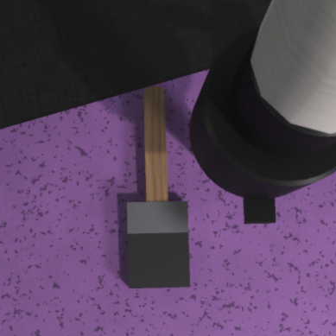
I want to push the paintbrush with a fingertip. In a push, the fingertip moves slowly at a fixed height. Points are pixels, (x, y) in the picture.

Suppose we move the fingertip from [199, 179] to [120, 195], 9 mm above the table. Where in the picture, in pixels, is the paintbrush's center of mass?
[156, 207]

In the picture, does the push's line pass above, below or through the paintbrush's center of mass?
Above it

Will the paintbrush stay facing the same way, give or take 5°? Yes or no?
No
